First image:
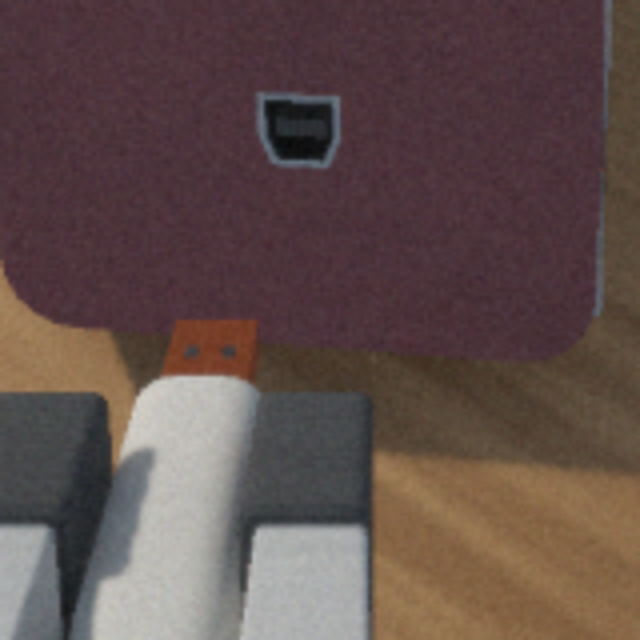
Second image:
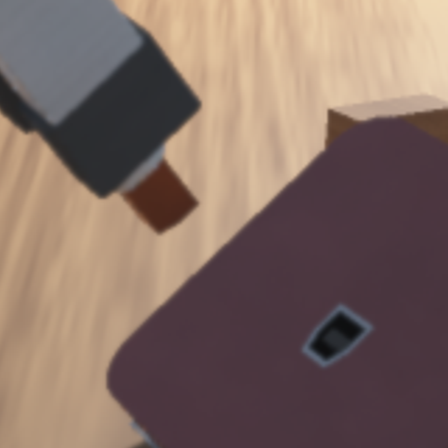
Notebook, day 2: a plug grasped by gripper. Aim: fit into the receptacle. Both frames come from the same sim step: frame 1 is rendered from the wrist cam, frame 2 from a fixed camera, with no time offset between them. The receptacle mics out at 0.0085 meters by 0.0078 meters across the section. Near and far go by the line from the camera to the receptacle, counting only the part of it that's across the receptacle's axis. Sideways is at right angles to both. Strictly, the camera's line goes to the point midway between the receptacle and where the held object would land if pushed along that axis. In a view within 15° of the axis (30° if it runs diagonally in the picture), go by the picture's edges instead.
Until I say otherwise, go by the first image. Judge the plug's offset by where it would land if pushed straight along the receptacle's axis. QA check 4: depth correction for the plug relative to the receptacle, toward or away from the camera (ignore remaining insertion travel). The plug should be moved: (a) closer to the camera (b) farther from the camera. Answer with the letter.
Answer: a

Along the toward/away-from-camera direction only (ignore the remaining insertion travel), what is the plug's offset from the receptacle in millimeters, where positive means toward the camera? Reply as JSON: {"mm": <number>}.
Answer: {"mm": -6.7}

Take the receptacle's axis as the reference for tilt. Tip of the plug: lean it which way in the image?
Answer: Right

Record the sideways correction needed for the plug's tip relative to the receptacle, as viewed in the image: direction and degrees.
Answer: Right, 7.9°
